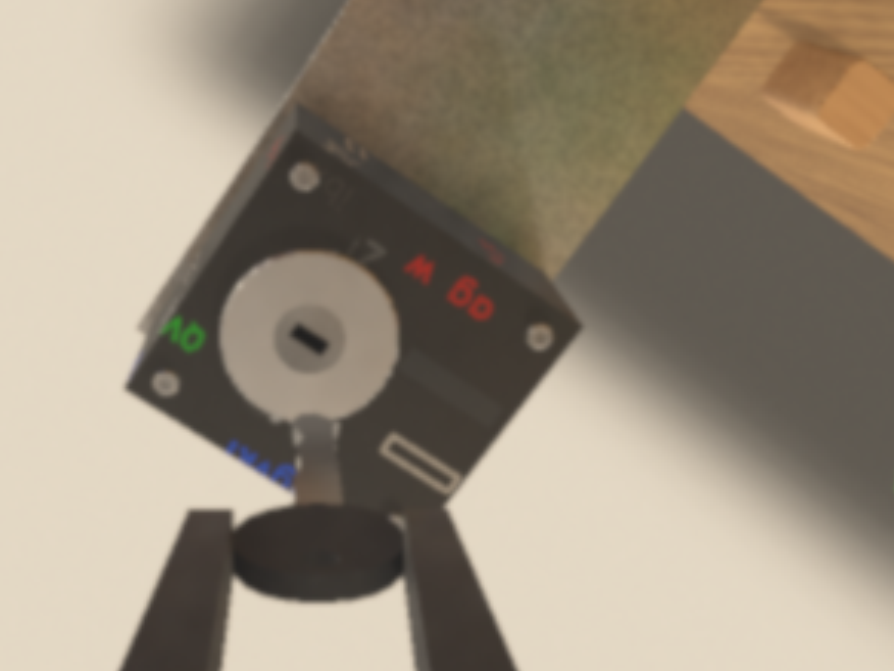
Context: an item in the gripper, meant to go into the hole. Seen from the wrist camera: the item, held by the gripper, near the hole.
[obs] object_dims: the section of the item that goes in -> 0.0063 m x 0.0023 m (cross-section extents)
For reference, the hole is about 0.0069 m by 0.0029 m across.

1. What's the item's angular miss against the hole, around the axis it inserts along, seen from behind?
34 degrees counterclockwise
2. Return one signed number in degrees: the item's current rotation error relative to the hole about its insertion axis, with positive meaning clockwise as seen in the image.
-34
